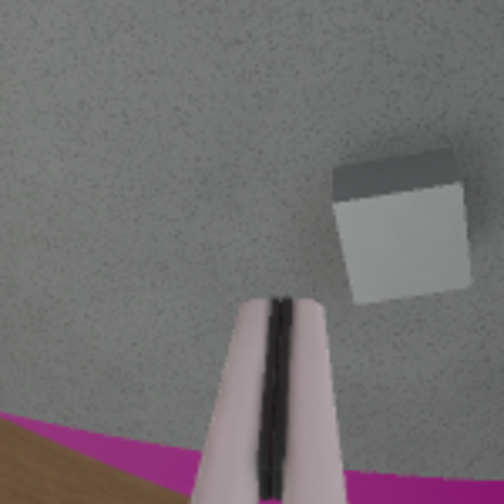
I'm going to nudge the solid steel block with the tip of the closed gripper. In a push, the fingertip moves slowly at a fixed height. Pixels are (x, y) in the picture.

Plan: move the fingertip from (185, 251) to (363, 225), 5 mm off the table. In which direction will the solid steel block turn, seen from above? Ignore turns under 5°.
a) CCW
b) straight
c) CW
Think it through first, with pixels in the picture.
In the picture, it goes mostly right.
The center of mass is at (402, 228). Projected to the push's height, it's at (401, 218).
The push's line passes through the center of mass.
Pushing right, through the center of mass, slides it with almost no turn.
Answer: b
